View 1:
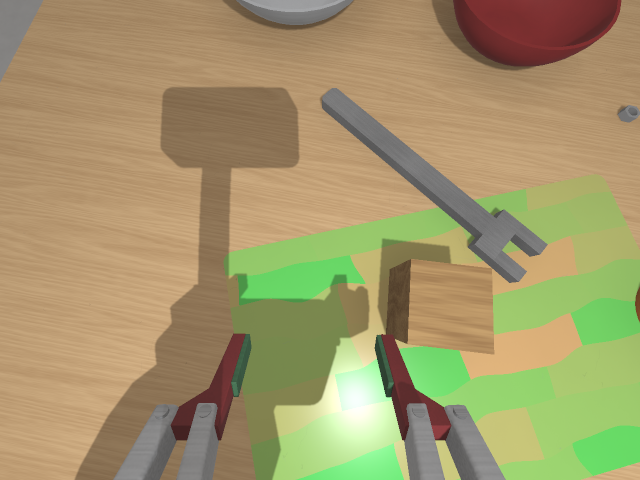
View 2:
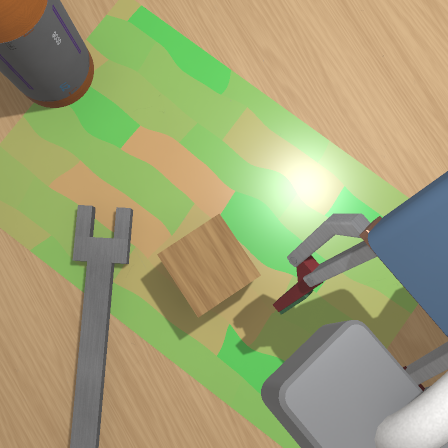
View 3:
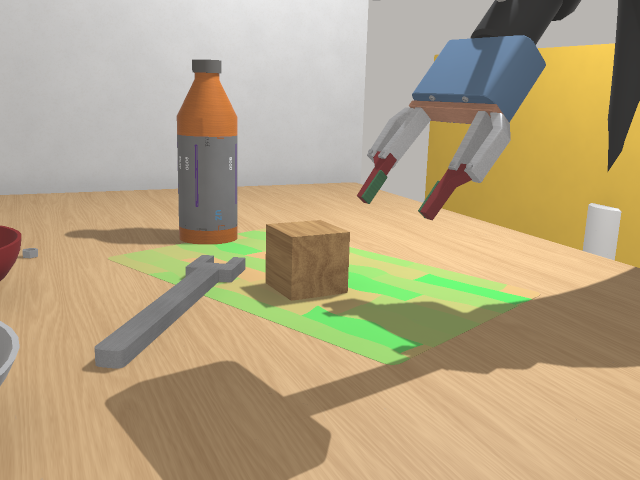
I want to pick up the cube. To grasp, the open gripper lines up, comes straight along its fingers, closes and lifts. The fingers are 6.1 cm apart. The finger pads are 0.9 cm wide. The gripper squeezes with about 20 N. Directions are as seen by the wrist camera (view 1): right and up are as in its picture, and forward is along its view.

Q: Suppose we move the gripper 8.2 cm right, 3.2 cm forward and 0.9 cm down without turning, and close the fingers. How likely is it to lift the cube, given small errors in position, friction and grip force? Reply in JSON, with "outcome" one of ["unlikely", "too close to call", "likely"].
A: {"outcome": "likely"}

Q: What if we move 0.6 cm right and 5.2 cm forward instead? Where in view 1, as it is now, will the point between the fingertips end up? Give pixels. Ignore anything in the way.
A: (324, 312)

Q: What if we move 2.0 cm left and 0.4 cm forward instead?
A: (273, 338)
